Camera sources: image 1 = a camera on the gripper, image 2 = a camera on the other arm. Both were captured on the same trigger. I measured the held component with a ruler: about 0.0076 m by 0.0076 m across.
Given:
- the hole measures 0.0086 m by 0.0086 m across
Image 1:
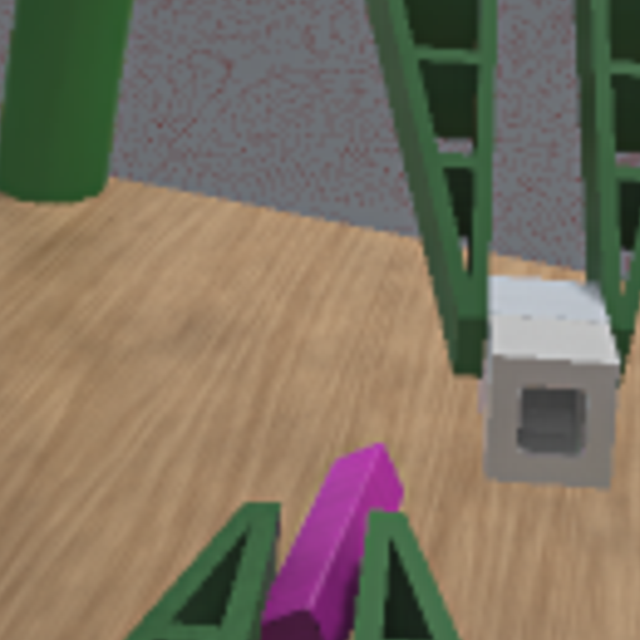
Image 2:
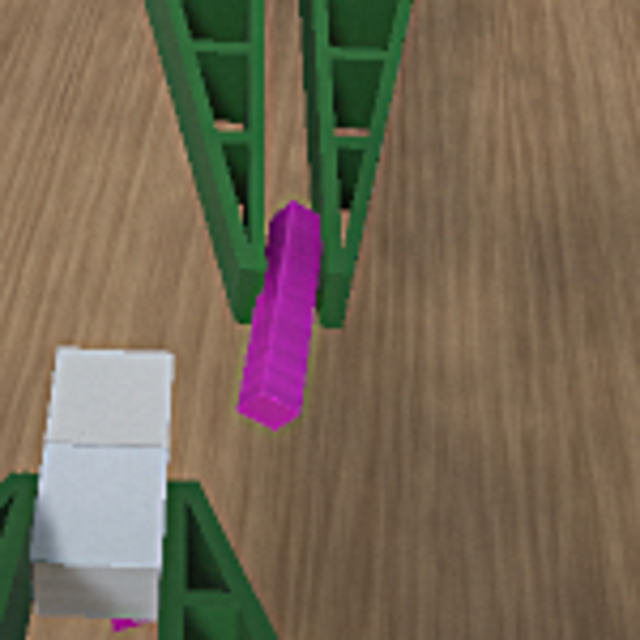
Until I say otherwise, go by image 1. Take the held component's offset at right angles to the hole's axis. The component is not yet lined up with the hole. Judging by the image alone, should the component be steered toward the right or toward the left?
Toward the right
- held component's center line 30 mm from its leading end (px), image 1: (308, 615)
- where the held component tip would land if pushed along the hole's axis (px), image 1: (369, 473)

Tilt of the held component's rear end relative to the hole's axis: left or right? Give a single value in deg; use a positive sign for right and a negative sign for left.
-9

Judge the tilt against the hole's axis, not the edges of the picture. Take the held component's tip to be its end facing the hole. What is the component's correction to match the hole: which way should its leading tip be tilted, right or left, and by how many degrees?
Left, 9 degrees
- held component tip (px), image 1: (369, 477)
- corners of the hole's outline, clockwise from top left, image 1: (521, 387), (587, 392), (582, 457), (516, 452)

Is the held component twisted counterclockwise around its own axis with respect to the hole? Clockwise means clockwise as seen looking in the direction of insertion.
yes

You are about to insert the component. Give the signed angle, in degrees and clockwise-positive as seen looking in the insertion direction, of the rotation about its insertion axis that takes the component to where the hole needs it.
+29°
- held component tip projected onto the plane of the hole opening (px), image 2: (268, 418)
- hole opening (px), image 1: (552, 422)
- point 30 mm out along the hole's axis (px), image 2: (131, 211)
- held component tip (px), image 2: (268, 412)
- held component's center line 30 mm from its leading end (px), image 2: (293, 248)
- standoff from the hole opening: 0.9 mm
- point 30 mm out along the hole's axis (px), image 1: (571, 551)

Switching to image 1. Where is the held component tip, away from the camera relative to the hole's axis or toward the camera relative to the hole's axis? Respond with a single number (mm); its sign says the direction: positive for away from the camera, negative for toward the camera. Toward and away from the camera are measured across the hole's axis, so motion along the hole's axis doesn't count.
6.7
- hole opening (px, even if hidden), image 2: (115, 381)

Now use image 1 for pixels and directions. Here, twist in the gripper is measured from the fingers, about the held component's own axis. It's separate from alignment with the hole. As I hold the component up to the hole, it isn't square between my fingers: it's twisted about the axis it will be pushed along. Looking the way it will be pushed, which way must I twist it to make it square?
Clockwise

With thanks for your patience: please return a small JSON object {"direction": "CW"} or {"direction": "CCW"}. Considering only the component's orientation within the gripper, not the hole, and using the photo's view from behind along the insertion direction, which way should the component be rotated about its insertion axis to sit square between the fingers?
{"direction": "CW"}

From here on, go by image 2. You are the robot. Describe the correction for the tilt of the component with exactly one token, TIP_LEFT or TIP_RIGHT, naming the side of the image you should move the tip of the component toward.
TIP_RIGHT

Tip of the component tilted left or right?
Left
